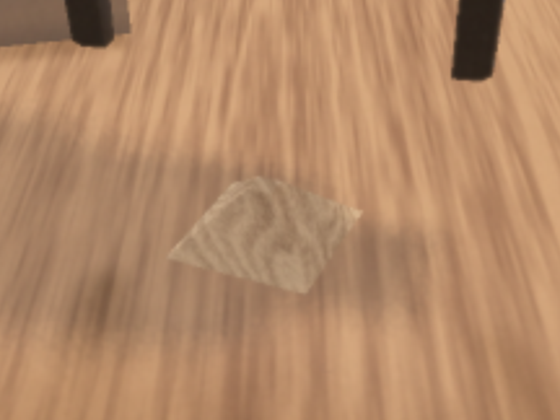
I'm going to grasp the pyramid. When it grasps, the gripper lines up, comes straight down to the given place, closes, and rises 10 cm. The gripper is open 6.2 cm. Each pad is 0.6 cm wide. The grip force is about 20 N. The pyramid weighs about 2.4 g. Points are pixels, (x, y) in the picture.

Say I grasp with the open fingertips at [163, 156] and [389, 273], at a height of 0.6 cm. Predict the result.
It slips out of the fingers as they lift.
